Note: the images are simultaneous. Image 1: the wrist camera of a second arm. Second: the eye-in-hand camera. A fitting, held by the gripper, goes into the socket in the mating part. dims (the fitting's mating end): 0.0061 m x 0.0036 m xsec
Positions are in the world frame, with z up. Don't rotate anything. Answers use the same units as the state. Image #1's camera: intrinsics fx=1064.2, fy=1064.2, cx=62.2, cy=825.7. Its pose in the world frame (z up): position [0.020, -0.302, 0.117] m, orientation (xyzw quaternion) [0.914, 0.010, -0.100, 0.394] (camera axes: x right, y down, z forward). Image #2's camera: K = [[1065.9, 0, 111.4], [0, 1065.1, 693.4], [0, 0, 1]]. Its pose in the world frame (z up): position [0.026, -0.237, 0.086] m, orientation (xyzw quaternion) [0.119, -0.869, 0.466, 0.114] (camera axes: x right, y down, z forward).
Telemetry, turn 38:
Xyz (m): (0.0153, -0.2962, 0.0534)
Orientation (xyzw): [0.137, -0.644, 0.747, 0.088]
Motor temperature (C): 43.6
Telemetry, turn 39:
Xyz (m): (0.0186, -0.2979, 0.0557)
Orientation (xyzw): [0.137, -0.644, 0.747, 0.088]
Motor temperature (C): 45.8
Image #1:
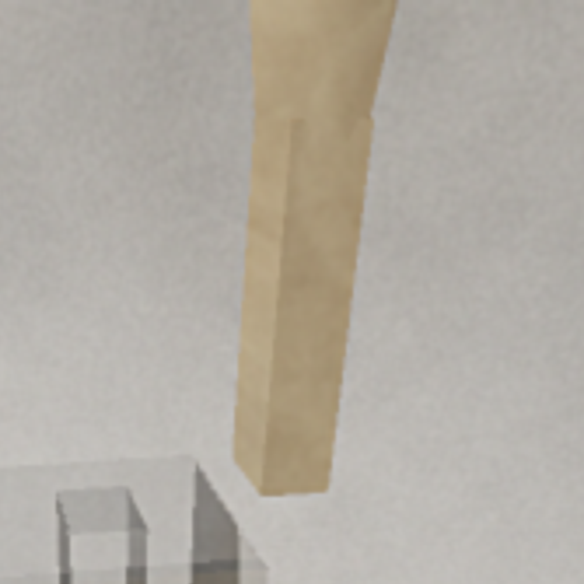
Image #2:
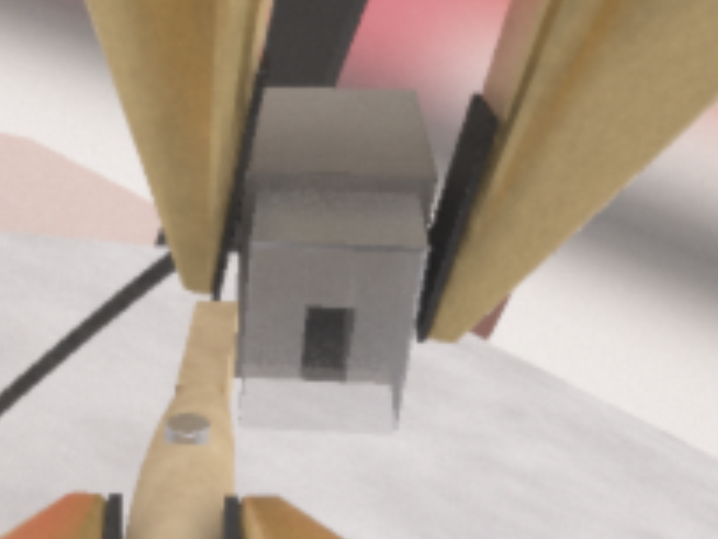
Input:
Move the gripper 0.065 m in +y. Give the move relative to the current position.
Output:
(0.0000, 0.0650, 0.0000)
